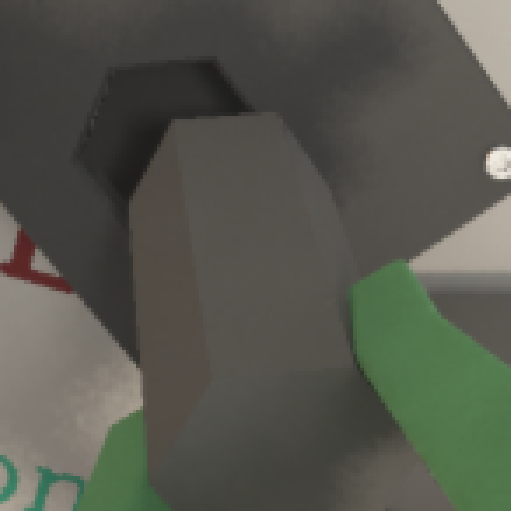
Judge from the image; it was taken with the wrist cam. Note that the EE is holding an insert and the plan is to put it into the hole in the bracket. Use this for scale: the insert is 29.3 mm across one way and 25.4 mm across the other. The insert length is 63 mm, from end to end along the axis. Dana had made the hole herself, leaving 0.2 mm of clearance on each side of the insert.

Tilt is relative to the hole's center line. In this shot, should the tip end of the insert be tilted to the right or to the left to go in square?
It should be tilted to the right.
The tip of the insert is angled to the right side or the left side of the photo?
It is angled to the left side.
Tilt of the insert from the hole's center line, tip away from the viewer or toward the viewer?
Toward
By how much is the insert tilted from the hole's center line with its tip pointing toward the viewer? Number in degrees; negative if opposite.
9
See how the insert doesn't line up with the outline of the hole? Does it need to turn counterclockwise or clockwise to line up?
counterclockwise
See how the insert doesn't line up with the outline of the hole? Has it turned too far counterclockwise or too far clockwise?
clockwise
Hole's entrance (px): (173,150)
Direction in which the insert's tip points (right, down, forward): [-0.13, -0.52, 0.85]
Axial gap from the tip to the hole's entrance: 11 mm
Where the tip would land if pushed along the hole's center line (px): (233,174)
